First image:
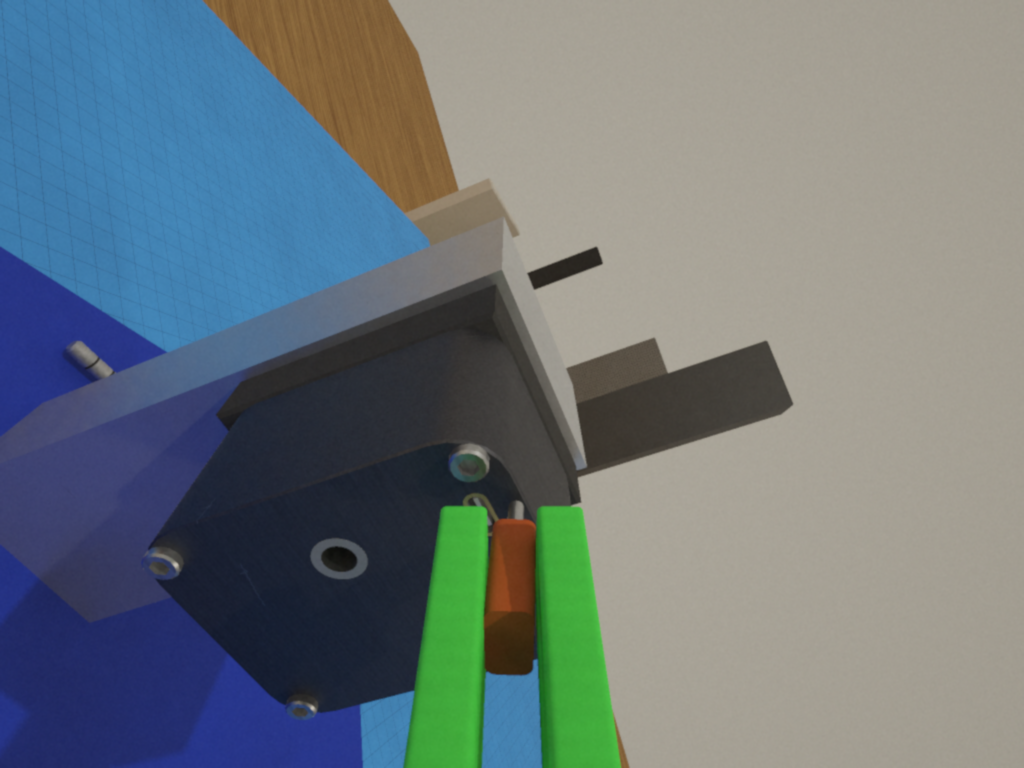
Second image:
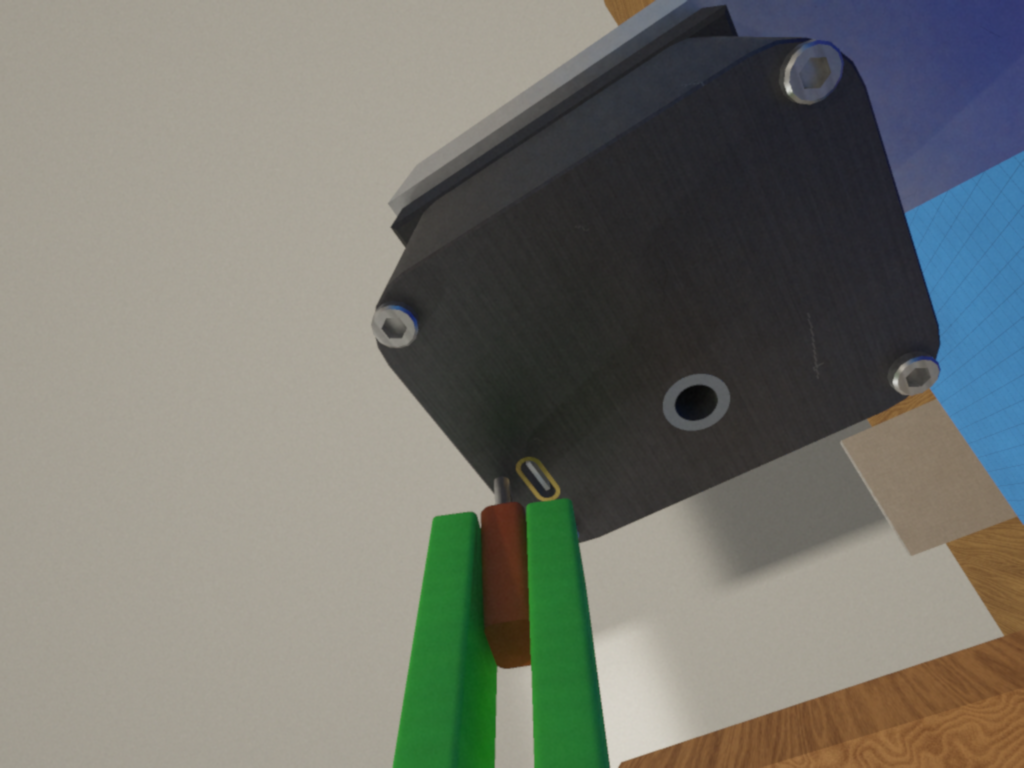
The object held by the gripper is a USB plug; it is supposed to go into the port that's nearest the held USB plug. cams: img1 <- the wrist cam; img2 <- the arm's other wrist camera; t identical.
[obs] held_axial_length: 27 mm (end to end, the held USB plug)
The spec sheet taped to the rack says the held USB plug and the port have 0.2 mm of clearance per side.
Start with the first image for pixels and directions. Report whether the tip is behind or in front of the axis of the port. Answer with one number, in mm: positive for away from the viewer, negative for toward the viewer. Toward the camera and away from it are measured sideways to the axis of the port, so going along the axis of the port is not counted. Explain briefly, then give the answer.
The first image: tip at (516, 520), port at (482, 515)
The second image: tip at (504, 493), port at (538, 479)
Let g be the gap along the axis, d the offset away from the first image's camera, and s the offset to the right in the first image
s ≈ 5.7 mm
In the first image it looks 0.6 mm out along the axis: 0.68 g + 0.74 d - 0.03 s = 0.6
In the second image it looks 2.0 mm out along the axis: 0.63 g - 0.78 d + 0.07 s = 2.0
Solving: g = 1.8 mm, d = -0.6 mm
Answer: -0.6

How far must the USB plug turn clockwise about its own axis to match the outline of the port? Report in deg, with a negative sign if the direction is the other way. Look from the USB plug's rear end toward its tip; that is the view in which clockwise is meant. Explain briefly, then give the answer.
Across its tip, its midline runs from (508, 520) to (523, 520)
Matched to the port, that would run from (509, 522) to (522, 518)
So it's rolled about 22° clockwise
Answer: -22

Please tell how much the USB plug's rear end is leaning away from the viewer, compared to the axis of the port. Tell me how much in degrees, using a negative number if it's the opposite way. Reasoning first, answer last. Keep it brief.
If it were straight, the USB plug would be seen about 43° from end-on
It's seen about 36° from end-on
Its rear end leans 43 - 36 = 7° toward the viewer, so its tip points away from the viewer
Answer: -7

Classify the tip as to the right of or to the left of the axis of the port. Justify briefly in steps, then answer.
Tip at (516, 520), port at (482, 515)
Gap along the axis ≈ 1.8 mm
Pushed straight in, it lands at (515, 513)
Its miss has a component of 33.2 px to the right
Scale that way ≈ 5.81 px/mm
Offset = 33.2 / 5.81 = 5.7 mm
Answer: Right
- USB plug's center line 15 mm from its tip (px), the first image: (512, 581)
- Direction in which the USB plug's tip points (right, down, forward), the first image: [0.04, -0.39, 0.92]
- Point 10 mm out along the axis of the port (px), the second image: (540, 521)
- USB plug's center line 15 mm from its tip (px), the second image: (510, 569)
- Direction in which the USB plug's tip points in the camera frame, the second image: [-0.06, -0.59, 0.80]
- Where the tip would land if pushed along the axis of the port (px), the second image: (504, 486)

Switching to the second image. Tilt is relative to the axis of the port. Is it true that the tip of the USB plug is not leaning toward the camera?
No

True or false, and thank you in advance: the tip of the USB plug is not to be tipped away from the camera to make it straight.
False
